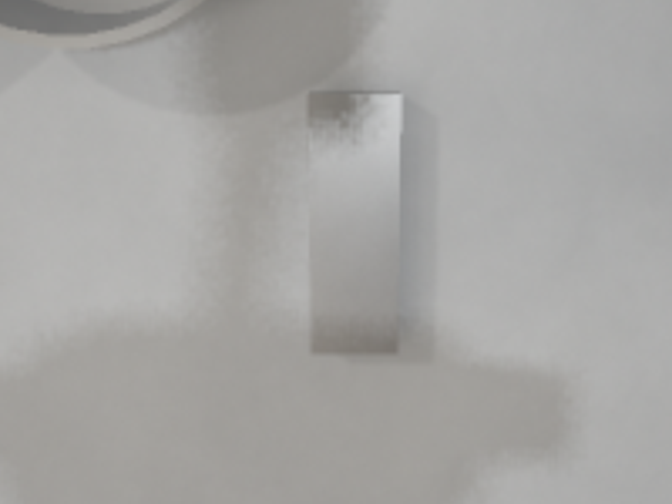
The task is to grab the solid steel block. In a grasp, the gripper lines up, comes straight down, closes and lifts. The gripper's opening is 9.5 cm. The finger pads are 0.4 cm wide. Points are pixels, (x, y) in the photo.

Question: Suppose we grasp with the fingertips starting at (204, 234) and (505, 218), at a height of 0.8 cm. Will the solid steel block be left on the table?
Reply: No.
